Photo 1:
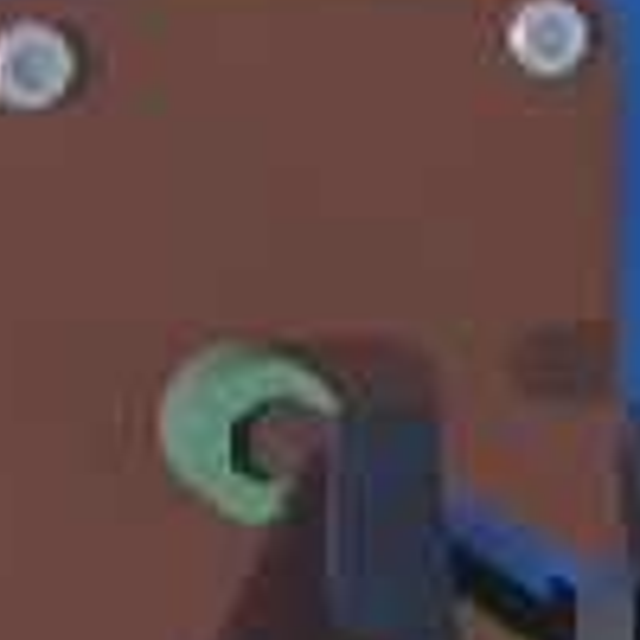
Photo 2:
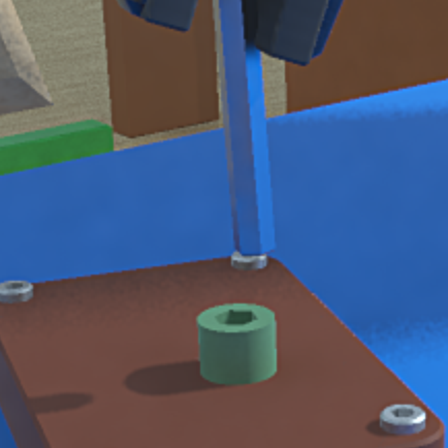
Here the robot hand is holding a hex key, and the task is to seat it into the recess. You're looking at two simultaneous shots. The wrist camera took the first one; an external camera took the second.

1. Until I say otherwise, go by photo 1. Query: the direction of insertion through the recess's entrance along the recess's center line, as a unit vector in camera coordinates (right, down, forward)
[-0.34, 0.04, 0.94]

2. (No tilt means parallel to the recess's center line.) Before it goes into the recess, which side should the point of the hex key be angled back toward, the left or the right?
It should be angled back toward the right.

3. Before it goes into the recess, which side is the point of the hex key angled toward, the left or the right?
It's angled toward the left.

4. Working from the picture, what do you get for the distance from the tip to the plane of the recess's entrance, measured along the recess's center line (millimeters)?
10.0 mm

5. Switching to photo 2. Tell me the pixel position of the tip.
(255, 250)

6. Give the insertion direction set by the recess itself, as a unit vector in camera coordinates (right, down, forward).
[0.03, 0.89, 0.45]

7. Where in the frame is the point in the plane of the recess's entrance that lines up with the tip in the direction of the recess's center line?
(258, 322)

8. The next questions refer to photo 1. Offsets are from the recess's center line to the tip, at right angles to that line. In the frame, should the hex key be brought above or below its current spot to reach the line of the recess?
Below

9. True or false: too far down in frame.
False

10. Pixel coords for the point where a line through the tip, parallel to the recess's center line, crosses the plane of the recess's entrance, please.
(236, 400)

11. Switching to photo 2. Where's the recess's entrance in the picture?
(236, 317)

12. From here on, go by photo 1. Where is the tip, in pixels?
(285, 434)

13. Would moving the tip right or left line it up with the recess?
right

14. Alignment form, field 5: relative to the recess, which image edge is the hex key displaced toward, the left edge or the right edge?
Left edge

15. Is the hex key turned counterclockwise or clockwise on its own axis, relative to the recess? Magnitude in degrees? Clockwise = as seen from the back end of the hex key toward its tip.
counterclockwise, 0.6°

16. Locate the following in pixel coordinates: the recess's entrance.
(268, 442)

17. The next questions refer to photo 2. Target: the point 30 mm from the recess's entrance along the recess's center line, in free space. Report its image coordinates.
(225, 93)

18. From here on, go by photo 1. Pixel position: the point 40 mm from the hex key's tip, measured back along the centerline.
(574, 609)
